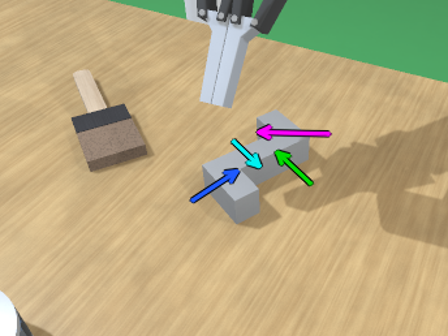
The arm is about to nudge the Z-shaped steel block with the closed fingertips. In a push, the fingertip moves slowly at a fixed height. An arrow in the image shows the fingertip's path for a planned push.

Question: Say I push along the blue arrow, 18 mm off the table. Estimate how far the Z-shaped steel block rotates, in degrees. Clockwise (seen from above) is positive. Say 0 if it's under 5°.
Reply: 0
